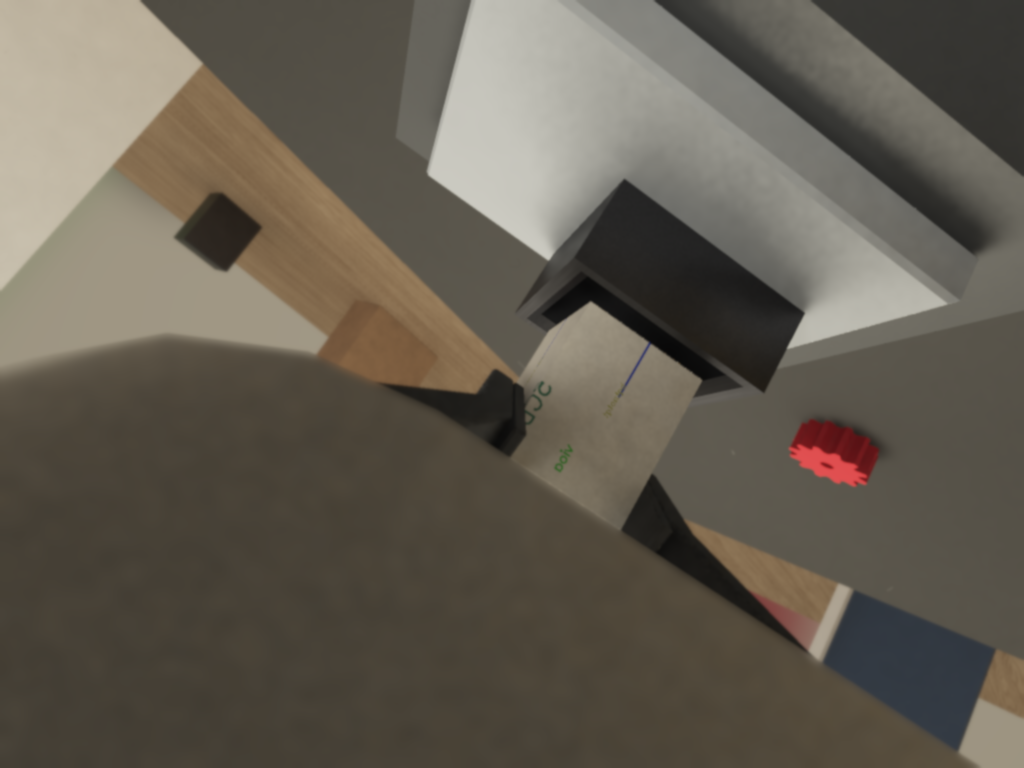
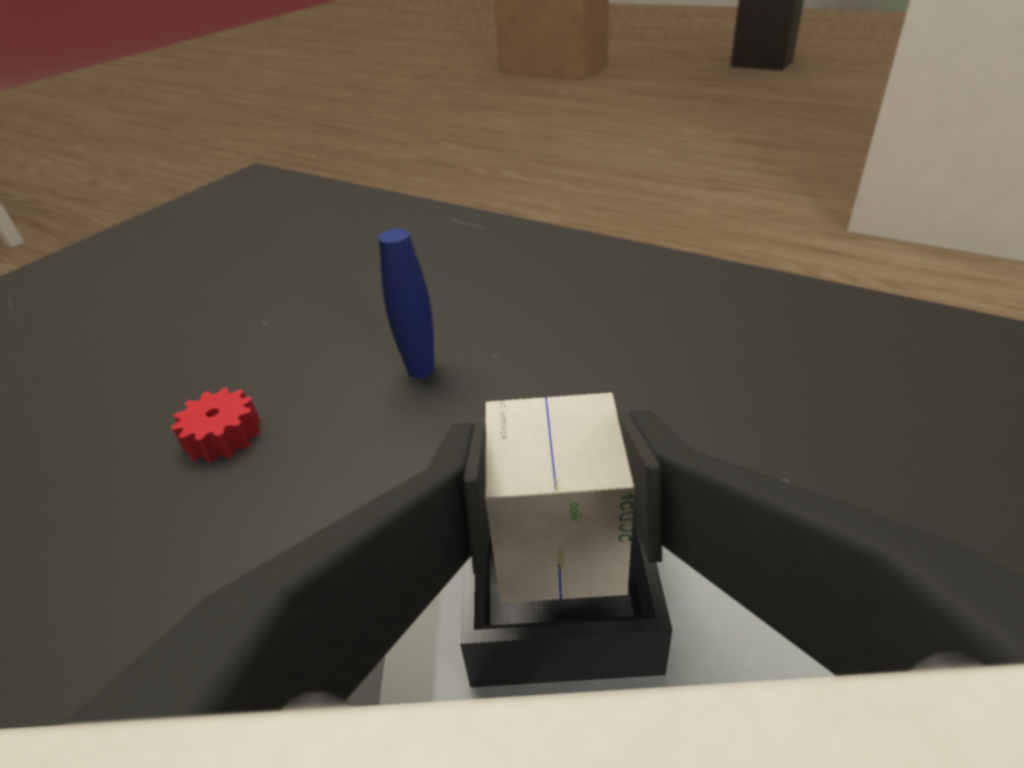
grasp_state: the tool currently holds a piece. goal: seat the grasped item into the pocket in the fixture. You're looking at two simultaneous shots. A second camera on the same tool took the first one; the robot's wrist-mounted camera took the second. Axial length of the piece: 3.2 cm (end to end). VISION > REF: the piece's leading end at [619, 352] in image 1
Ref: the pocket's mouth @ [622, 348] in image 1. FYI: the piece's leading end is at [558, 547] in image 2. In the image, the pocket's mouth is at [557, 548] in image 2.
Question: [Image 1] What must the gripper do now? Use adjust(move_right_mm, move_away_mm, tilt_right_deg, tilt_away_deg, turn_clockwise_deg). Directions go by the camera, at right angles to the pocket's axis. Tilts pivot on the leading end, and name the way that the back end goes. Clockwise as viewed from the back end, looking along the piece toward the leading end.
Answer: adjust(0.1, 0.7, 0, 0, 0)
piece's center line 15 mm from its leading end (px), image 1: [582, 415]
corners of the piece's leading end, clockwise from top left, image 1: [549, 330], [591, 300], [702, 379], [642, 394]
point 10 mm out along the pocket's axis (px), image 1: [598, 389]
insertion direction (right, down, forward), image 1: [0.52, -0.82, 0.24]
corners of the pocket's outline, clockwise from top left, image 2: [484, 498], [618, 488], [644, 609], [483, 620]
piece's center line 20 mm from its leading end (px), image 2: [555, 483]
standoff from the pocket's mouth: 1.4 mm
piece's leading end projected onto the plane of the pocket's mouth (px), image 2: [558, 551]
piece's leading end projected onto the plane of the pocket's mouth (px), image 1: [623, 347]
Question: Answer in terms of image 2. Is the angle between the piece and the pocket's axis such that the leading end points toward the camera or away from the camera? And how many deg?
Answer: 0°
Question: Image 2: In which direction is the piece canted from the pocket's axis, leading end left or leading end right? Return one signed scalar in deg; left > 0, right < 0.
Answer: 0
